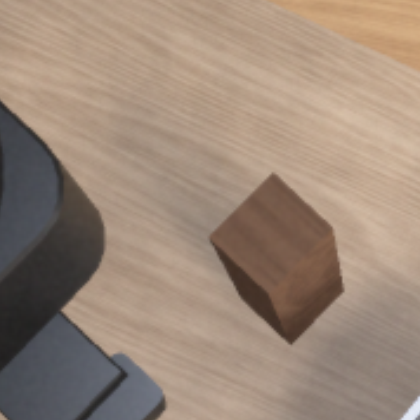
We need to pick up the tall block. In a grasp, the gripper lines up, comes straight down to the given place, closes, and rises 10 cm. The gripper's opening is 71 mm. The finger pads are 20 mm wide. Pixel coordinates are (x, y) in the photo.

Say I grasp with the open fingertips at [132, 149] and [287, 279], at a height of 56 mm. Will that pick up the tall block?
No
